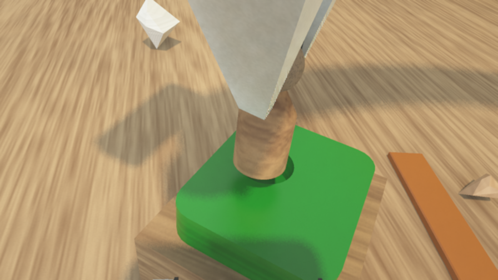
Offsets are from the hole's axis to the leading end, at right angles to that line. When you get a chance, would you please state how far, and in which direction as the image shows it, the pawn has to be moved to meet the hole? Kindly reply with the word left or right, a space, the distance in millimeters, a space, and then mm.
right 2 mm

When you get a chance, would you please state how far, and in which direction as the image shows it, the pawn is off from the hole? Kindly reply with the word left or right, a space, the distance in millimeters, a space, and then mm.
left 2 mm

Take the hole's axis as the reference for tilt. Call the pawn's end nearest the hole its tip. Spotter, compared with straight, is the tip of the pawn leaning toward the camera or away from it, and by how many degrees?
Toward the camera, 4°

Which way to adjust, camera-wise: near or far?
Far.

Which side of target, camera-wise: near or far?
Near.

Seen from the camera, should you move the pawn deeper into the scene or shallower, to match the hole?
Deeper
